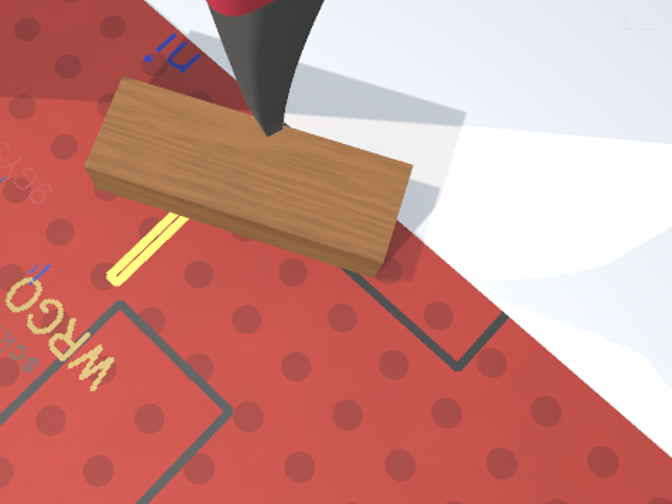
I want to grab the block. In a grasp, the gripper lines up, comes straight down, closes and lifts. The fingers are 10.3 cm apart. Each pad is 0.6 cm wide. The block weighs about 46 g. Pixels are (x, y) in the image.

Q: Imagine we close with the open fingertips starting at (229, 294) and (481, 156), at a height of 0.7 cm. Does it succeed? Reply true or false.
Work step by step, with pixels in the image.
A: Way in: clear.
The fingers overlap it by 1.3 cm from their tips.
They meet a corner or a slope.
That's too steep for friction to hold.
Answer: false
